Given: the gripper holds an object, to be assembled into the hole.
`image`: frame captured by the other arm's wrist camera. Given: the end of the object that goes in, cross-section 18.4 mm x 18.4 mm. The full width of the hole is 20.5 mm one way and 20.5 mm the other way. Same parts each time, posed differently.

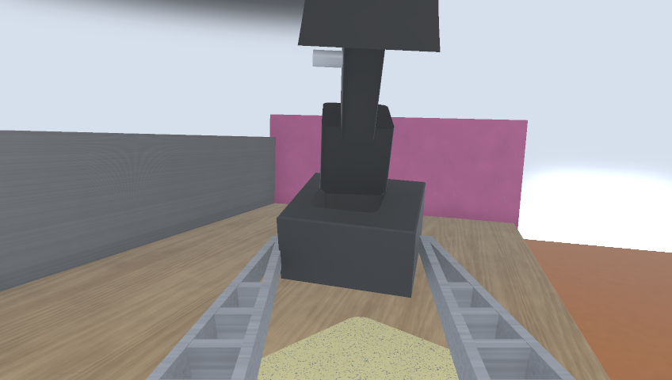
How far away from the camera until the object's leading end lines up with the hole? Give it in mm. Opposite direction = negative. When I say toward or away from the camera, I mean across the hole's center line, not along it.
1.6

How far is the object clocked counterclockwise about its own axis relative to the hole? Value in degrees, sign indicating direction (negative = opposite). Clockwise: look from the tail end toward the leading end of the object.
15.1
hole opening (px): [349, 195]
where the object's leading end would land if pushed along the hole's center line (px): [352, 197]

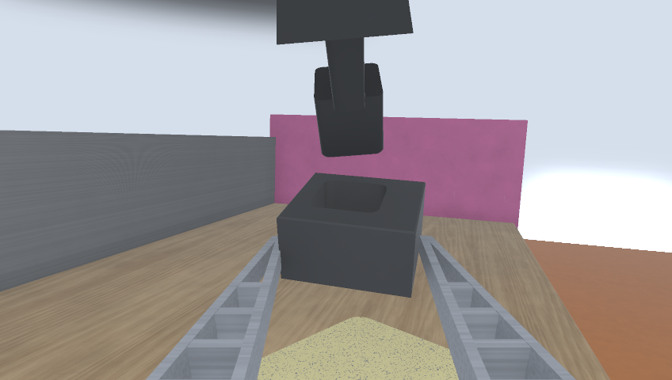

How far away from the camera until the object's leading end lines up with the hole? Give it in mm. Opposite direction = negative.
-10.9

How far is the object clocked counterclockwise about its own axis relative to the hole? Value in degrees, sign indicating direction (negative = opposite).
15.0
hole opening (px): [349, 195]
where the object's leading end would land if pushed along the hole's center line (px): [351, 181]

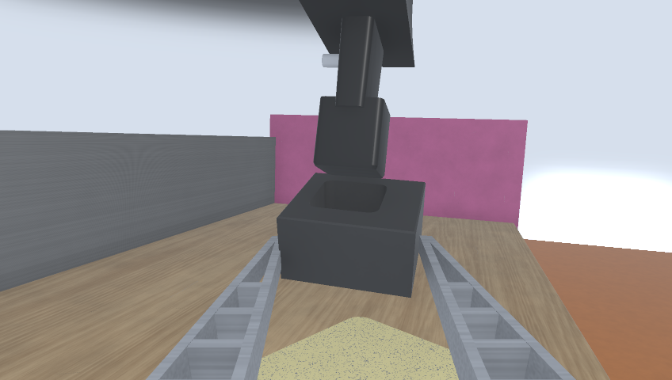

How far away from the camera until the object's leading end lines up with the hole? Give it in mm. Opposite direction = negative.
-0.1

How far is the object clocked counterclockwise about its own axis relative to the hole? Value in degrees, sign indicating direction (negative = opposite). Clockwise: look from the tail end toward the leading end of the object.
0.0
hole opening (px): [349, 195]
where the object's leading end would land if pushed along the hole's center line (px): [350, 194]

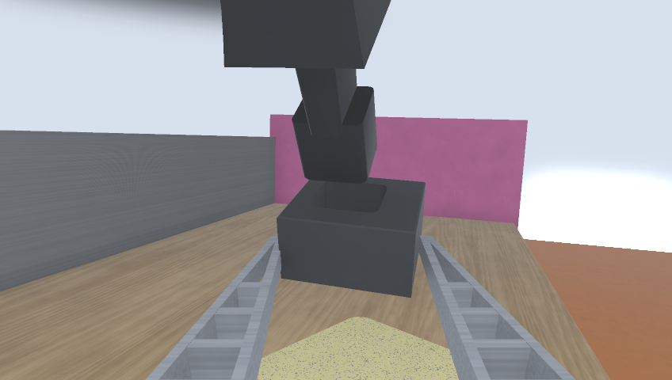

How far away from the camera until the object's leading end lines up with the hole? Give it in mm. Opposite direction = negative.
-0.5

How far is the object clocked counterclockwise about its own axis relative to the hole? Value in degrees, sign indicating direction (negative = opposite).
0.0
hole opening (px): [349, 195]
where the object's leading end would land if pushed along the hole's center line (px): [342, 194]

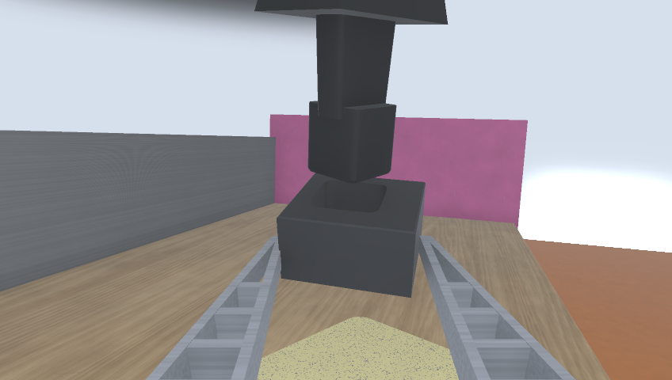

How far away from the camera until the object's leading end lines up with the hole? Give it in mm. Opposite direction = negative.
0.0

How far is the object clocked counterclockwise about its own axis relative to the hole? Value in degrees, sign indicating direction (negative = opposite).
-27.4
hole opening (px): [349, 195]
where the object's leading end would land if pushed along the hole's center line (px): [349, 195]

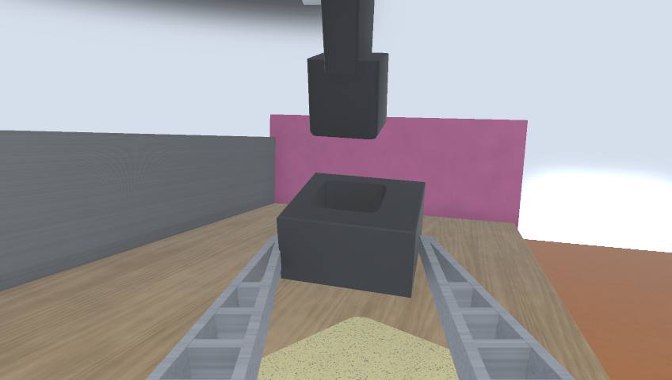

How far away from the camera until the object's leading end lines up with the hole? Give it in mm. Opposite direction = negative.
0.0

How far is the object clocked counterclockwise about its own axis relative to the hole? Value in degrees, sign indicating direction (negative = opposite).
0.0
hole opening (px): [349, 195]
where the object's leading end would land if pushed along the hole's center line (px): [349, 195]

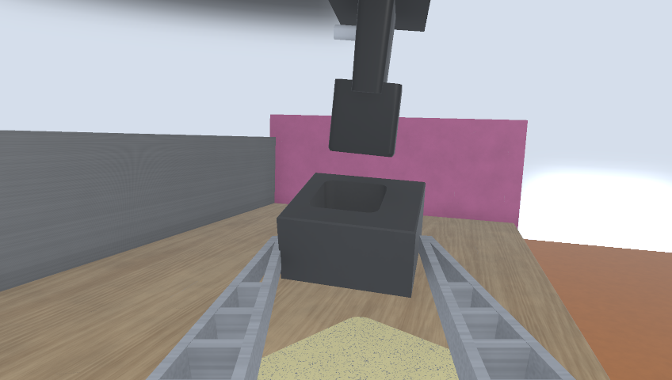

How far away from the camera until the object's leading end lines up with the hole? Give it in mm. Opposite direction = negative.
-3.3

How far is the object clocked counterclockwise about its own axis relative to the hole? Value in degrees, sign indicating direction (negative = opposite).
5.4
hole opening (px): [349, 195]
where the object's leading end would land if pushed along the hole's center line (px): [362, 190]

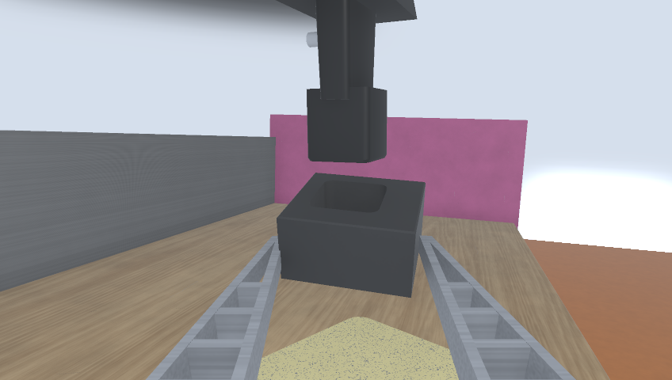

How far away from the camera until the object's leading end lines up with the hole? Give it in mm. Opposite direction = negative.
-0.4

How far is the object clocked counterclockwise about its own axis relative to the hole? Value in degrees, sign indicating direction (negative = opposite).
-8.5
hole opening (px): [349, 195]
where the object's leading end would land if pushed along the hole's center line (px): [348, 194]
